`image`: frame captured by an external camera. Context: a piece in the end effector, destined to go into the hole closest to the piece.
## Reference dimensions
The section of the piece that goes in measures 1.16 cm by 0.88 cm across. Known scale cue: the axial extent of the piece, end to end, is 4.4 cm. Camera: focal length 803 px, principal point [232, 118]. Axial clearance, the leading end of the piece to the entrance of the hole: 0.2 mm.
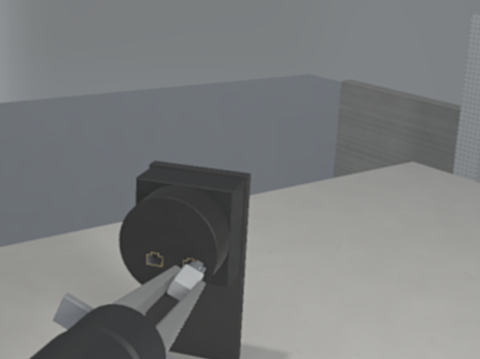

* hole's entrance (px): [190, 266]
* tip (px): [197, 267]
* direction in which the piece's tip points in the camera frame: [0.26, -0.21, 0.94]
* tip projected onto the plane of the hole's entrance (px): [197, 267]
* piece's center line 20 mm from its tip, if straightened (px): [189, 277]

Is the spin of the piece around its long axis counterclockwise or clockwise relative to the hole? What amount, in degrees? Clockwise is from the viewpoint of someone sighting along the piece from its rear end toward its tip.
22 degrees clockwise

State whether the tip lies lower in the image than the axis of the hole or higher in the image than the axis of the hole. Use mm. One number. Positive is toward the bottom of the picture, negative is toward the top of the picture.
0.2
